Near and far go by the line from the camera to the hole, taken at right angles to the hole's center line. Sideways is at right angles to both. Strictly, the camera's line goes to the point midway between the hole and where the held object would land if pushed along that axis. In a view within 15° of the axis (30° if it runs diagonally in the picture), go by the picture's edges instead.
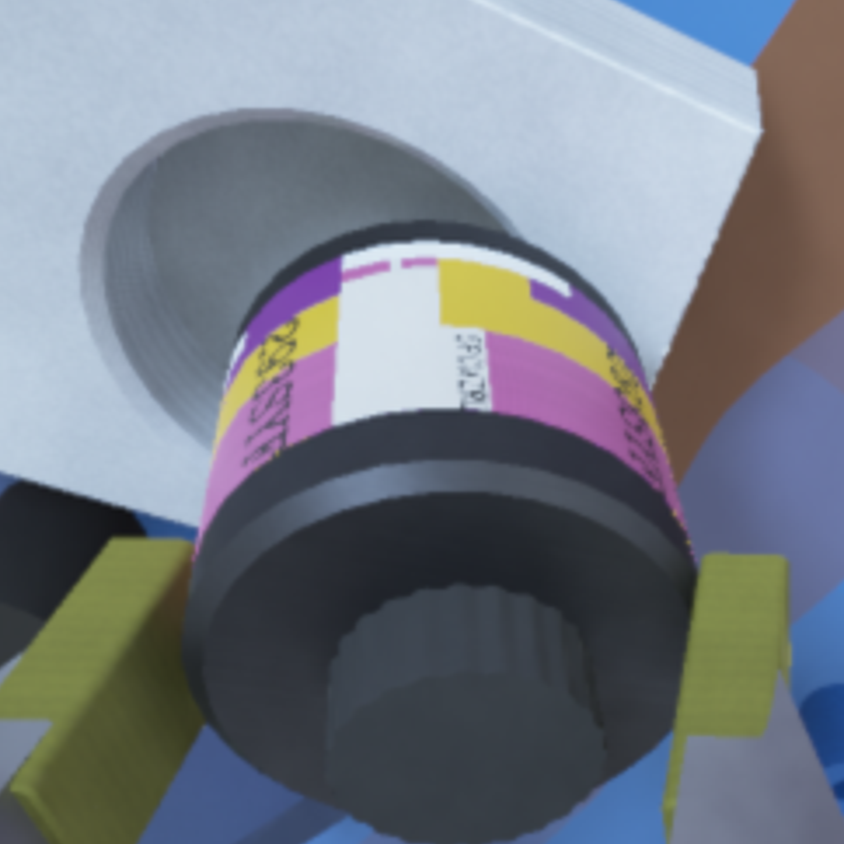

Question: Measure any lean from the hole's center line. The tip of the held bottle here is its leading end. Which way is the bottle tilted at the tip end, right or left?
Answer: Left

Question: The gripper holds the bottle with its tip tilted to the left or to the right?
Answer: The tip is tilted to the left.

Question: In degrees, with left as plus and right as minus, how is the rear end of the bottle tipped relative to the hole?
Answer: -9°

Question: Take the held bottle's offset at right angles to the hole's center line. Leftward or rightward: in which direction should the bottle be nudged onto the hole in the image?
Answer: Leftward

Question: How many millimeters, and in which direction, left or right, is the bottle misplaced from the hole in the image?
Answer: 15.0 mm, right
